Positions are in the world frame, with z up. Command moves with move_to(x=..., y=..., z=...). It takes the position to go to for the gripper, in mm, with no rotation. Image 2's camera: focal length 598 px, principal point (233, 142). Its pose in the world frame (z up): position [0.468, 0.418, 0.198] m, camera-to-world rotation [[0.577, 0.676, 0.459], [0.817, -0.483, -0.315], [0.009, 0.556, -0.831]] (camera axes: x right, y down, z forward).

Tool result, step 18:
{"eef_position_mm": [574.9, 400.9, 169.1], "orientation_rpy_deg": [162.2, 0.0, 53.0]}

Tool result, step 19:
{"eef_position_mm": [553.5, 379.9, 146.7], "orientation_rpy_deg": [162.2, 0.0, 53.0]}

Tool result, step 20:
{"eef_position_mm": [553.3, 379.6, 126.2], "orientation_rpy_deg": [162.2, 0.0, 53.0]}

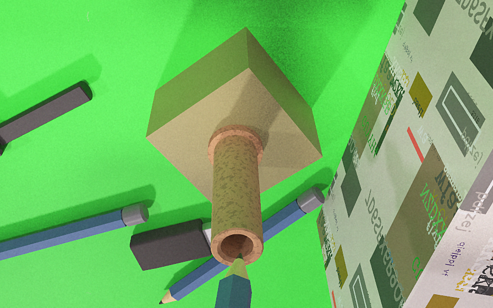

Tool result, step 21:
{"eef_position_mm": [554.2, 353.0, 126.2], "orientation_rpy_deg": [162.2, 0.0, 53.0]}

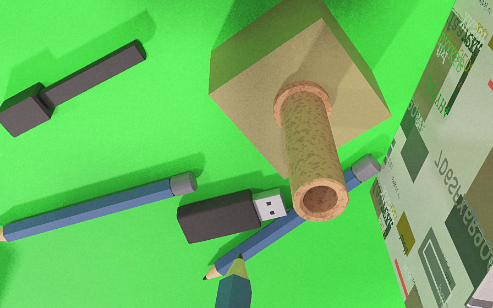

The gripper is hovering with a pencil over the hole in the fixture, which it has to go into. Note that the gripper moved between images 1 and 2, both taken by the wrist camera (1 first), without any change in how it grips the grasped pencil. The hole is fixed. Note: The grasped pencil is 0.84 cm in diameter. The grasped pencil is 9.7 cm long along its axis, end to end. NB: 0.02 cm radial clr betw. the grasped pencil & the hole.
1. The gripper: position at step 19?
[553.5, 379.9, 146.7]
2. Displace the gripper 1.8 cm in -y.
move_to(x=554.2, y=335.0, z=126.2)
